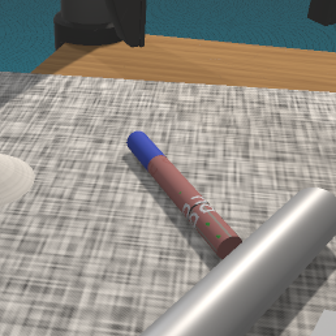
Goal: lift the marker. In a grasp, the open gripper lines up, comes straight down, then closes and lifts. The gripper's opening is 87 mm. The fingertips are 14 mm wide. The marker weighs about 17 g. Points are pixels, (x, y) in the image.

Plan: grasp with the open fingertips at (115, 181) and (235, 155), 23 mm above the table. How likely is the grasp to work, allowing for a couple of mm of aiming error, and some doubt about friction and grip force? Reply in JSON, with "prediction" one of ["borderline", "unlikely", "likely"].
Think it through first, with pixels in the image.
Way in: clear.
Between the pads: nothing. They close 7 mm short of it.
Answer: {"prediction": "unlikely"}
